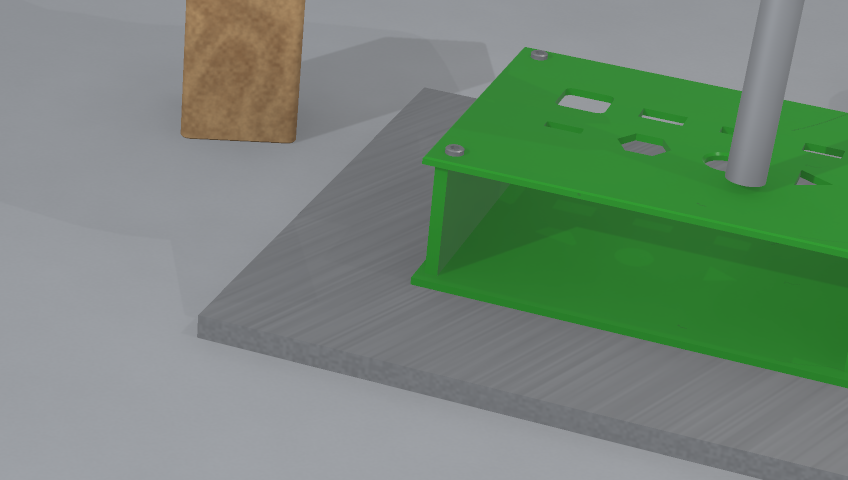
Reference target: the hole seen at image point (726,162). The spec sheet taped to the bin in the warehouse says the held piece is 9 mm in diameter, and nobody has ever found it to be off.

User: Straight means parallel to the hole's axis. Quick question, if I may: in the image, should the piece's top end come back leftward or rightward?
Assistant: It should come back 2.1° leftward.
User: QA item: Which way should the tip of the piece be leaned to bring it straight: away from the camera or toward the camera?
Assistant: The tip should be leaned 3.9° away from the camera.
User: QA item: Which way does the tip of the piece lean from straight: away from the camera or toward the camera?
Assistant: The tip leans 3.9° toward the camera.
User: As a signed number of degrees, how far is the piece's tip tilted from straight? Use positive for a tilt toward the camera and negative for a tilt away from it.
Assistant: +3.9°
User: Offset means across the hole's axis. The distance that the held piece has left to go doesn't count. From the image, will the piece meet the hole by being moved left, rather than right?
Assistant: Yes
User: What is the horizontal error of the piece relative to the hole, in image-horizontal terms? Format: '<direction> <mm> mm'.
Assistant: right 4.8 mm
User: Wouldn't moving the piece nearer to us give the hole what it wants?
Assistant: No
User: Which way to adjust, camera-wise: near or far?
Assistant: Far.
